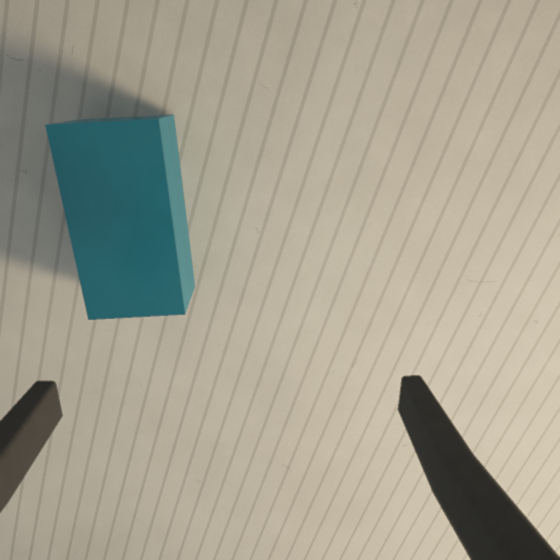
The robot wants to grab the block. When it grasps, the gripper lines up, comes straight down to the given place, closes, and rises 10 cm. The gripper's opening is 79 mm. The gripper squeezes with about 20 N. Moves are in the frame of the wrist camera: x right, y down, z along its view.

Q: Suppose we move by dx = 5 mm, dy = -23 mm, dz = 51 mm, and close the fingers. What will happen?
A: A finger hits the block on the way in.

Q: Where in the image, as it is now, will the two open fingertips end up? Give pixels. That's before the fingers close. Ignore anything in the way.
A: (144, 292) and (377, 290)

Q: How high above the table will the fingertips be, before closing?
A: 9 mm

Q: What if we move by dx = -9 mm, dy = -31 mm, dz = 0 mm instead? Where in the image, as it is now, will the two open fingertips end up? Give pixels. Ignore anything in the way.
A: (20, 263) and (360, 261)
